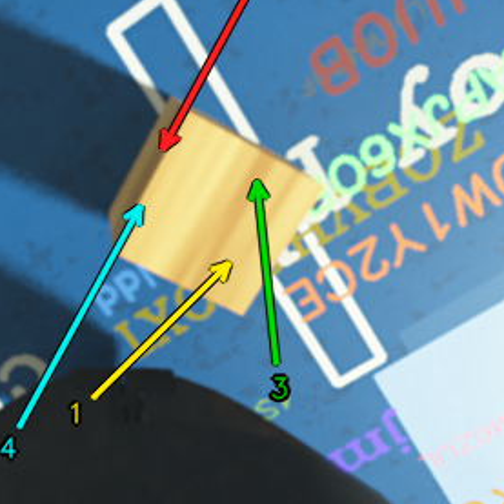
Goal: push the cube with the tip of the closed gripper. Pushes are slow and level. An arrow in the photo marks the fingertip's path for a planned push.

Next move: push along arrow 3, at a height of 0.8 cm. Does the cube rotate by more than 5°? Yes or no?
Yes
